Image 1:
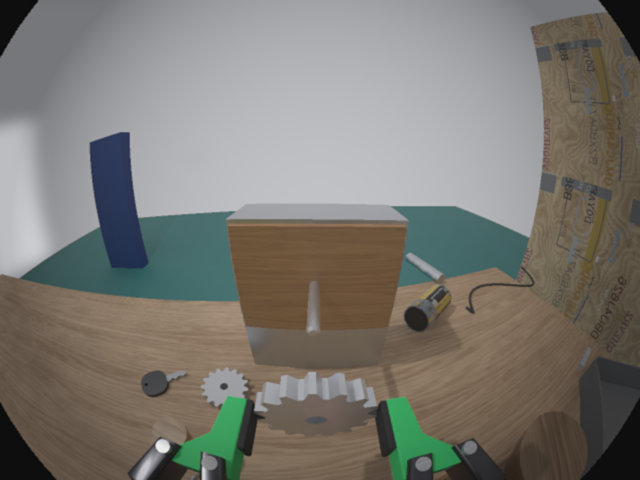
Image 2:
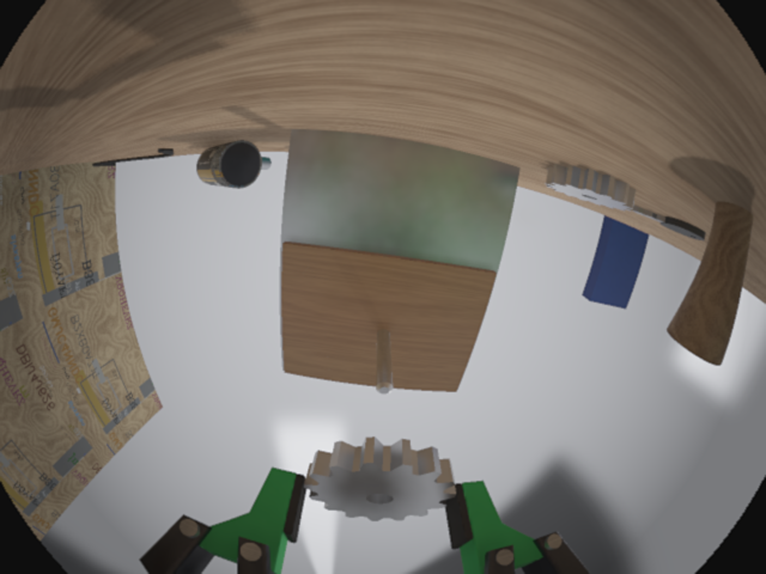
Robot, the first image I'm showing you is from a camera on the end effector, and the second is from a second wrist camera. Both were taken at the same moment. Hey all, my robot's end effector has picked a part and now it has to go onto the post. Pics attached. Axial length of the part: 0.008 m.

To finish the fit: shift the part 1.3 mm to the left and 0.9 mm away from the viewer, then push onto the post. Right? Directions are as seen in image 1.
Yes. It's already straight, so go ahead.
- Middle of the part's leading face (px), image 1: [315, 401]
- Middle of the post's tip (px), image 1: [313, 333]
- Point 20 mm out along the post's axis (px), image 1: [312, 366]
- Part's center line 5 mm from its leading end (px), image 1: [316, 413]
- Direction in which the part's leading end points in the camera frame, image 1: [-0.04, -0.34, 0.94]
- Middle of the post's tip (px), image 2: [384, 390]
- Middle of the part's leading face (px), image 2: [380, 476]
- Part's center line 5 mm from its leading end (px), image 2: [380, 491]
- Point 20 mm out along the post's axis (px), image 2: [385, 431]
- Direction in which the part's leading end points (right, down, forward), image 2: [0.03, -0.31, 0.95]
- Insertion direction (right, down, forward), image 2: [0.00, -0.33, 0.94]
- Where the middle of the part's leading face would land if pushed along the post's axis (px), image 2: [380, 392]
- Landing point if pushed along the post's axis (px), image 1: [316, 331]
